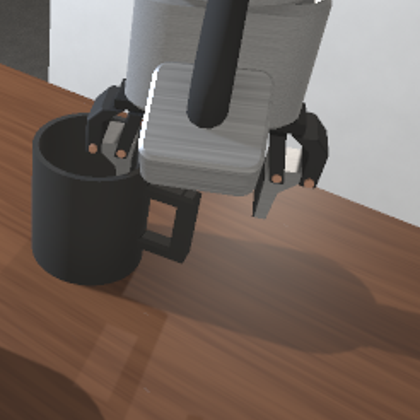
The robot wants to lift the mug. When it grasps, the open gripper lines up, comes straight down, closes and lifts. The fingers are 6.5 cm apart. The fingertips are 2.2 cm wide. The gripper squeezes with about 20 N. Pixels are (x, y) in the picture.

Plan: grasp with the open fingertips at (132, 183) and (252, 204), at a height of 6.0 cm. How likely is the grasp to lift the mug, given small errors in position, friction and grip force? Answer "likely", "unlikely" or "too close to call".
too close to call
